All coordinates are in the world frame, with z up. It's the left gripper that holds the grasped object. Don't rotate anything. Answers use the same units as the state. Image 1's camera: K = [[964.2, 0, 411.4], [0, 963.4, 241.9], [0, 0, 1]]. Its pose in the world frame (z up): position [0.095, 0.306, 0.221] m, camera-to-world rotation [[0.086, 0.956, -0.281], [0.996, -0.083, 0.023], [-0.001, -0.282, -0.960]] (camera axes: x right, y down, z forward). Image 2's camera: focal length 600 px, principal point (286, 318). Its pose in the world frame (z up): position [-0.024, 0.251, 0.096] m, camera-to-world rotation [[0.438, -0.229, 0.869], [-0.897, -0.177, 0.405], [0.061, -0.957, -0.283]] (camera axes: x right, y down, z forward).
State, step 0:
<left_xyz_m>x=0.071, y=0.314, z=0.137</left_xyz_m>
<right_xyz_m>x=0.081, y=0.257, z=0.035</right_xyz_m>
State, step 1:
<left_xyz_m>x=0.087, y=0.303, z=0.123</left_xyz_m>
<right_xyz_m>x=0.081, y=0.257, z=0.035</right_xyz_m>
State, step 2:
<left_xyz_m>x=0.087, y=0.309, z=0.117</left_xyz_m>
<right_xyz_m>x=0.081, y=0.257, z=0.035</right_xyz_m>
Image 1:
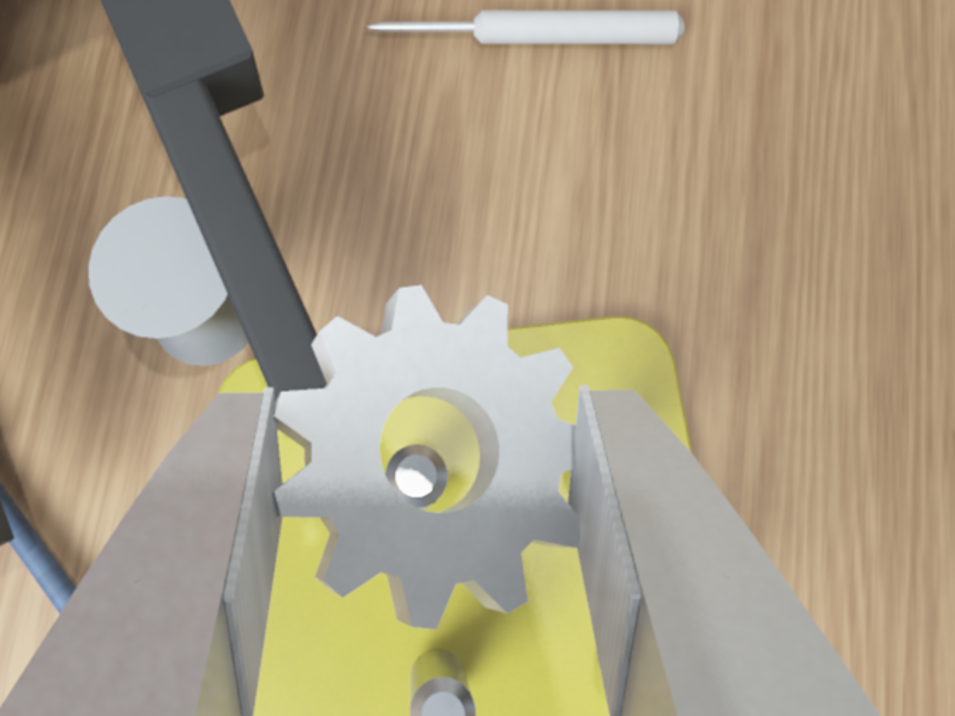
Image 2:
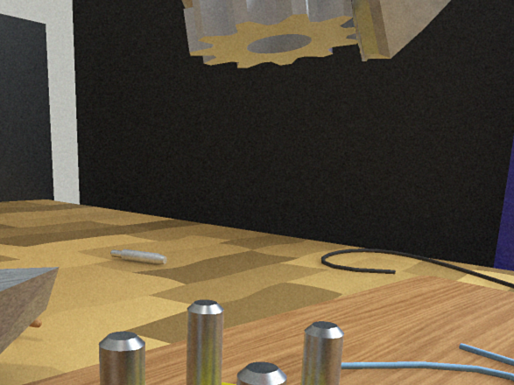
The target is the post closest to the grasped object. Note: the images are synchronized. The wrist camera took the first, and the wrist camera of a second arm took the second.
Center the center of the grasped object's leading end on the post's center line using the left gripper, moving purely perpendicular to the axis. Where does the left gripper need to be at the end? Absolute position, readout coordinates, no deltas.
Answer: x=0.086, y=0.308, z=0.117

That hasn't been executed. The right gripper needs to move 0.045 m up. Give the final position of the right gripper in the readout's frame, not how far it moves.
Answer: x=0.081, y=0.257, z=0.080
